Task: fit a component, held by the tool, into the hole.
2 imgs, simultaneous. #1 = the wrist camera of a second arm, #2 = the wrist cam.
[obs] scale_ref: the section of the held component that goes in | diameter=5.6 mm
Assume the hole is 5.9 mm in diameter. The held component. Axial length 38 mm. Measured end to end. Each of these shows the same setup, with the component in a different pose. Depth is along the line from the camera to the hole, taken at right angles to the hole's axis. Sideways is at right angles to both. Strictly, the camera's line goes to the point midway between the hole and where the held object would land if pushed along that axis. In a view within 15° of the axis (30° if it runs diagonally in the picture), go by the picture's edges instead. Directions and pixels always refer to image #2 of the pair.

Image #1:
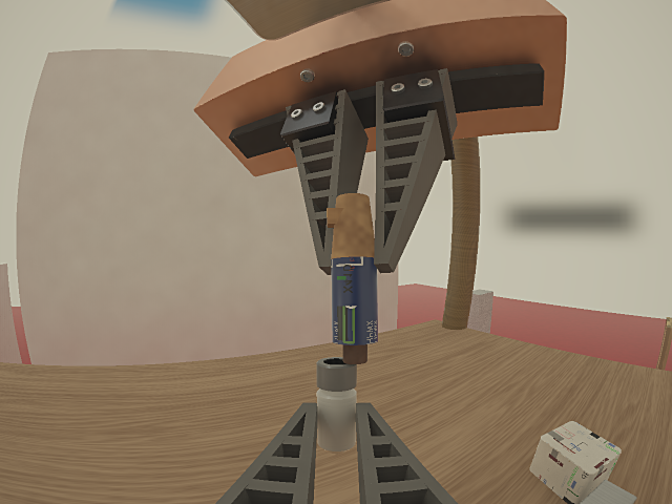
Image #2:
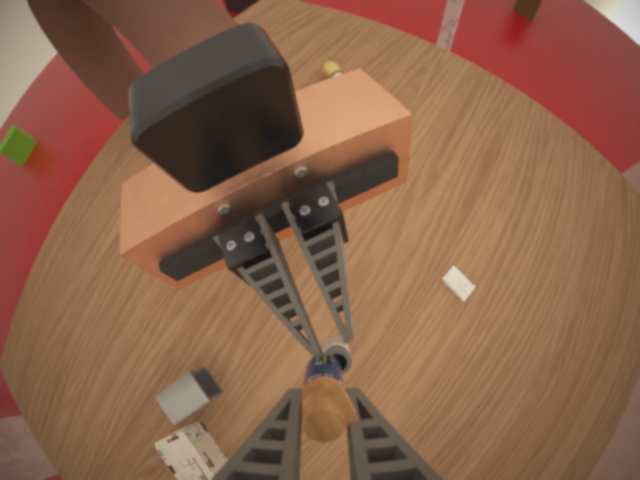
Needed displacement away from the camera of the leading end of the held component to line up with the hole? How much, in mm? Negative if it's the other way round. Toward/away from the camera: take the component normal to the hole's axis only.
-1

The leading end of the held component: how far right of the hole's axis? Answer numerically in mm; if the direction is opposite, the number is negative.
-4

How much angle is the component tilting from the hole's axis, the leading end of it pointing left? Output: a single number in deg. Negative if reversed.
1.4

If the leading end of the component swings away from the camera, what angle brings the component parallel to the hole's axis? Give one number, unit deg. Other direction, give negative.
1.5

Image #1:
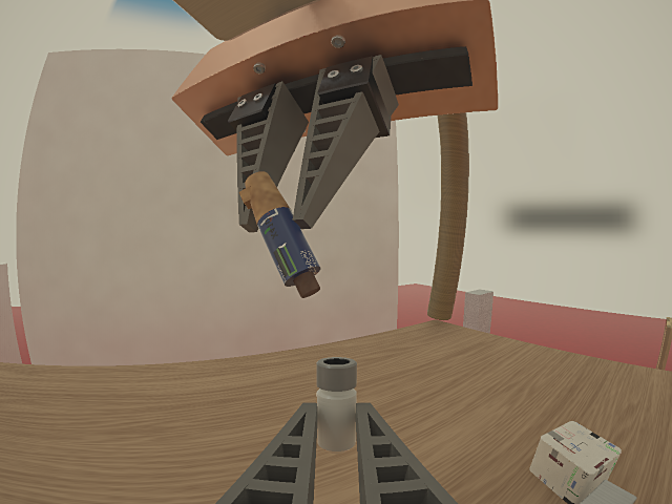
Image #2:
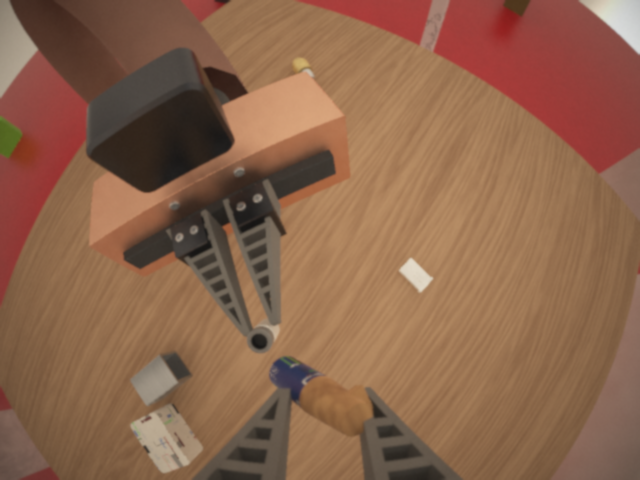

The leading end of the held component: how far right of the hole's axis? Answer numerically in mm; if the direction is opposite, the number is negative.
10

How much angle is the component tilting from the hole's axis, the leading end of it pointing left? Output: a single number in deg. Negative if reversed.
26.4

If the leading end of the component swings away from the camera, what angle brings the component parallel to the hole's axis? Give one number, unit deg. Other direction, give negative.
-15.6

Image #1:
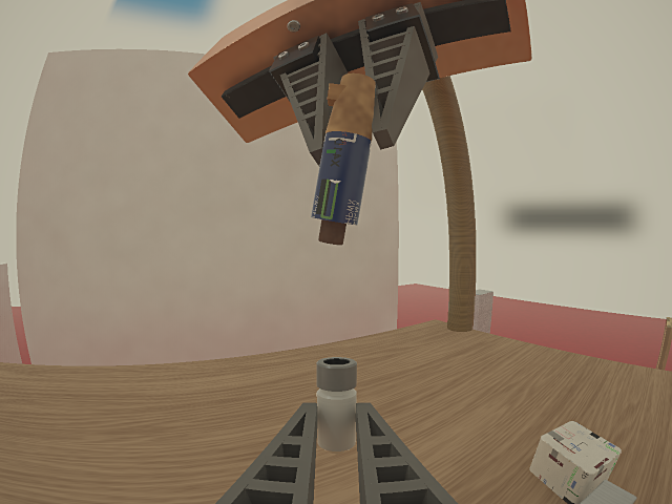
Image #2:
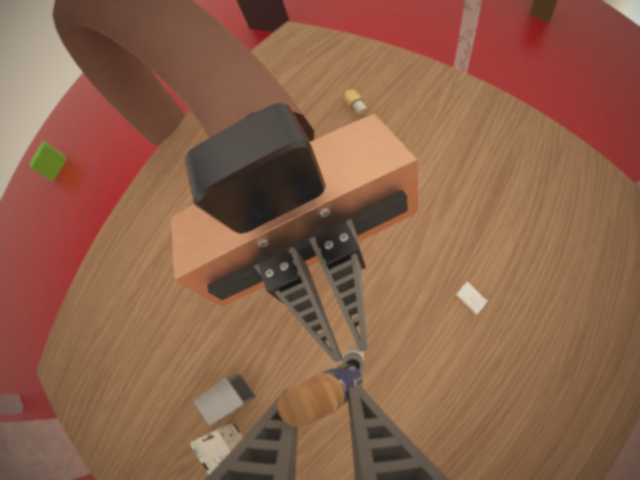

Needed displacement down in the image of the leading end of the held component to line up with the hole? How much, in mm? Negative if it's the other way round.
4

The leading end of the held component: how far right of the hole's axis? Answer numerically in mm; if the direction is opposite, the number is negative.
0

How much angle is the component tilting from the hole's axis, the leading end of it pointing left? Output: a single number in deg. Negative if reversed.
-14.2

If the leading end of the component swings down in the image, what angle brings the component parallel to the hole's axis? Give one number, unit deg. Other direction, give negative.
-7.4

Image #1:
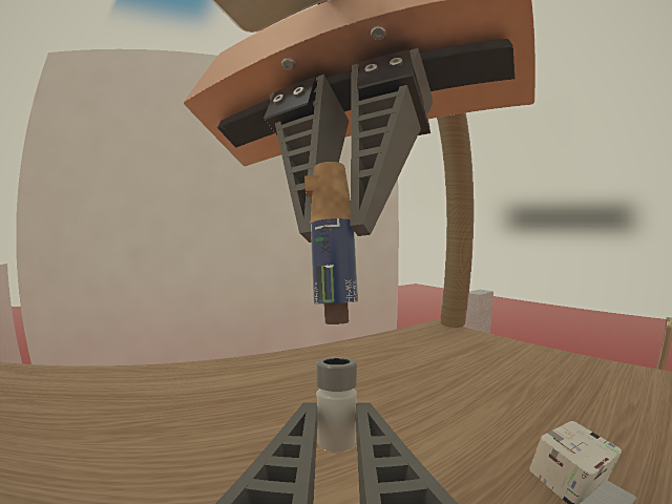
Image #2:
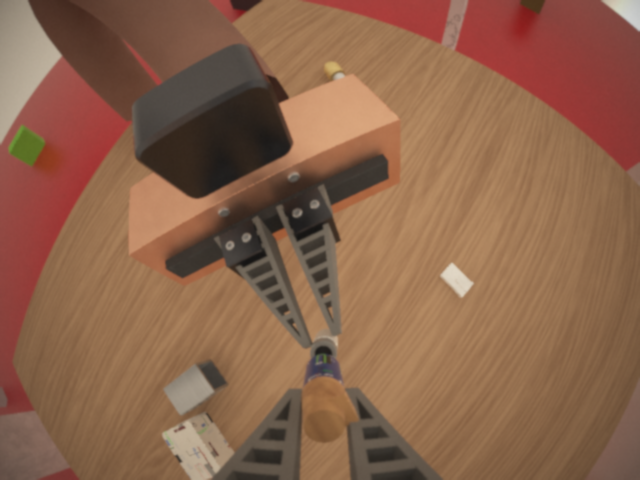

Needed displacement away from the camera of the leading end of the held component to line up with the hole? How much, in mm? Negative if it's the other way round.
-1

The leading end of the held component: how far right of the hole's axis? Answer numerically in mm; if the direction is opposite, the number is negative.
1

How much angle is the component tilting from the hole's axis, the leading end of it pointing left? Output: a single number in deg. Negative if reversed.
3.4

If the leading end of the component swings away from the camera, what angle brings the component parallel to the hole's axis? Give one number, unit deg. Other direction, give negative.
0.0

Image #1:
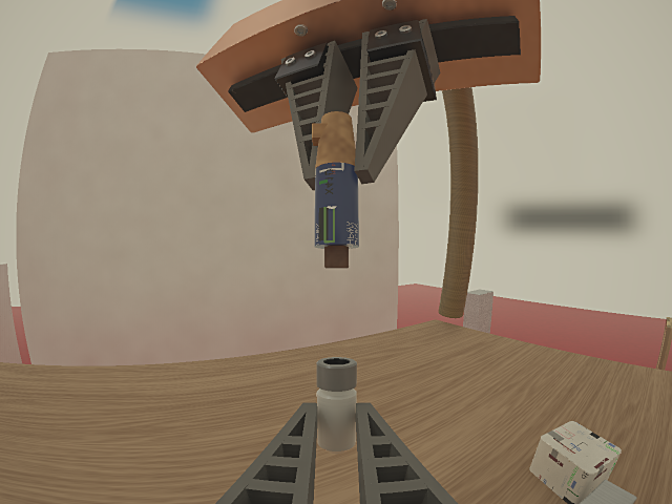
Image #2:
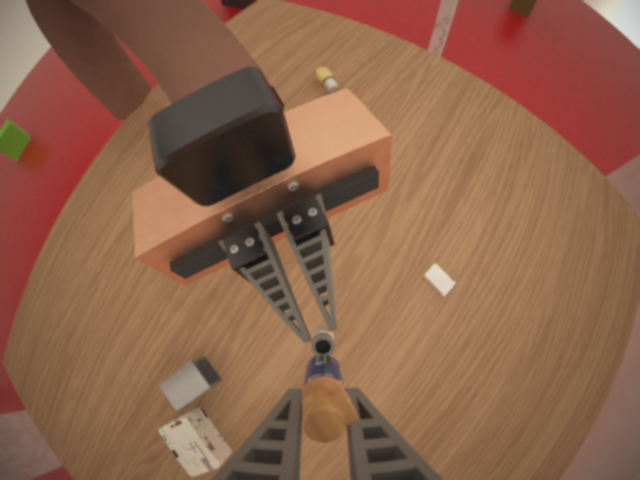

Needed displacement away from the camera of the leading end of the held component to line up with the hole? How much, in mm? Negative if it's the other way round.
0

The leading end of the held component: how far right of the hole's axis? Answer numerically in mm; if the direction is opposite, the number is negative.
0

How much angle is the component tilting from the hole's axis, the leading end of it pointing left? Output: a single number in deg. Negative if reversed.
0.0

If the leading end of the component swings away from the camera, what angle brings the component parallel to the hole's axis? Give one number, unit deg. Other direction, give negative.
0.0
